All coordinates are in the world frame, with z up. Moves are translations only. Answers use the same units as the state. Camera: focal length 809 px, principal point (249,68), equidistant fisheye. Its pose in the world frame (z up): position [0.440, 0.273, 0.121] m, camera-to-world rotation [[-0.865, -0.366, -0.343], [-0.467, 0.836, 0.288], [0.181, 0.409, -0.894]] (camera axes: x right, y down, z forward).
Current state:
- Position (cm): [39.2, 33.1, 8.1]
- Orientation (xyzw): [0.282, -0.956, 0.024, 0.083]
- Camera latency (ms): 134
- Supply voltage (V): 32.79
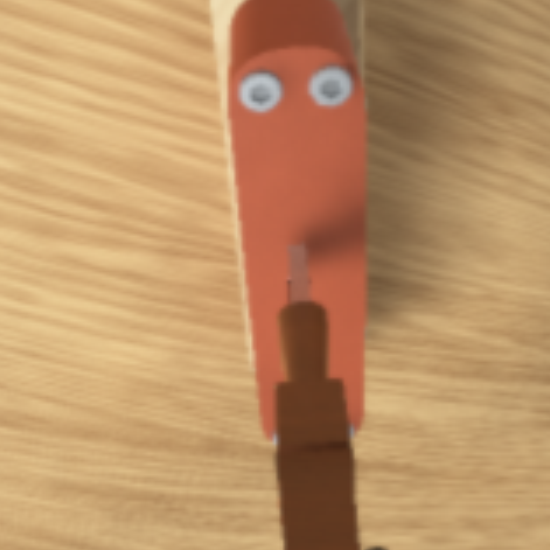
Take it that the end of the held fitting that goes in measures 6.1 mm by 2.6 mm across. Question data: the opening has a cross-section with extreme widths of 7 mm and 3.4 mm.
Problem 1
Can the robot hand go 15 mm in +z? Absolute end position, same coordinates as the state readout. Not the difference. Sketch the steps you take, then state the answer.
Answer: Now at [39.2, 33.1, 8.1]
Move by [0.0, 0.0, 1.5]
x: 39.2 + 0.0 = 39.2
y: 33.1 + 0.0 = 33.1
z: 8.1 + 1.5 = 9.6
Answer: [39.2, 33.1, 9.6]
